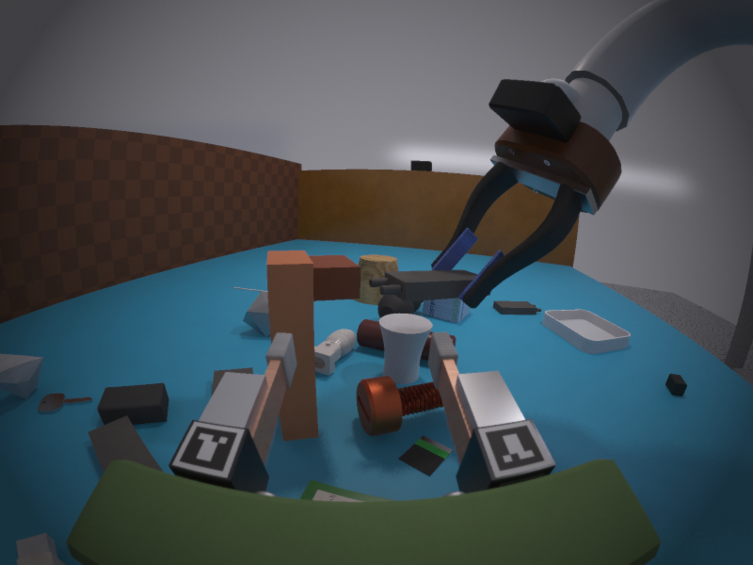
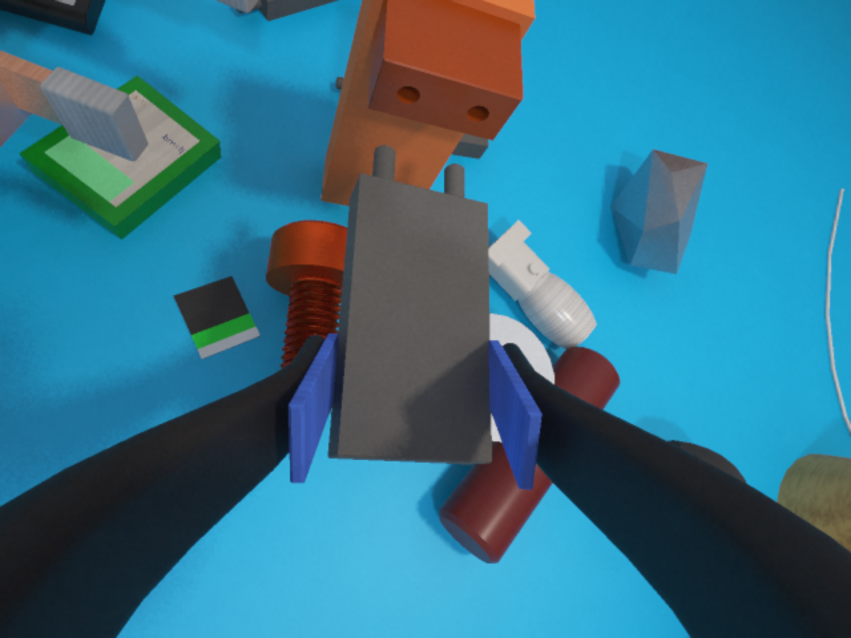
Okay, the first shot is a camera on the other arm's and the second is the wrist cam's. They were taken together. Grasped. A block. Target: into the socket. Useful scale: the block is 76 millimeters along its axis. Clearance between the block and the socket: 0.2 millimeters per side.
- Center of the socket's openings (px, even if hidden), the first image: [351, 275]
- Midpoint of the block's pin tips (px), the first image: [375, 286]
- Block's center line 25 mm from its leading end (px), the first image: [413, 284]
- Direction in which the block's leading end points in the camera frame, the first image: [-0.95, 0.03, -0.31]
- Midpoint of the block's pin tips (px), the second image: [420, 159]
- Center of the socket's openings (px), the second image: [444, 104]
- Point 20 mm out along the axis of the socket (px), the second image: [442, 170]
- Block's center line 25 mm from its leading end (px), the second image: [417, 245]
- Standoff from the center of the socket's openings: 13.6 mm
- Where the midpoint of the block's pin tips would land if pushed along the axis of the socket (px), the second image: [422, 117]
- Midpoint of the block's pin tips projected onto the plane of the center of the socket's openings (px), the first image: [353, 287]
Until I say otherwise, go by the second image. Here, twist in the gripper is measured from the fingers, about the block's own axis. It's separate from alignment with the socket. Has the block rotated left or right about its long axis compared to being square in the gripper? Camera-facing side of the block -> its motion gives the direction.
Right
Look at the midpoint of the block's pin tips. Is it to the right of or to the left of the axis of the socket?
Left
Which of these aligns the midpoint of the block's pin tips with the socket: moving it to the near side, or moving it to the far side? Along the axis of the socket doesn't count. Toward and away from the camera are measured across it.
Near side
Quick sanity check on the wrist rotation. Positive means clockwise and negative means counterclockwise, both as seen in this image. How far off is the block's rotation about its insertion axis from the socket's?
2°
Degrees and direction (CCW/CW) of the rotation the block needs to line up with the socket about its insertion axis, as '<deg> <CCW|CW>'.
2 CCW
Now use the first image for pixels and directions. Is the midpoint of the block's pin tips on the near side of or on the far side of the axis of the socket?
Near side
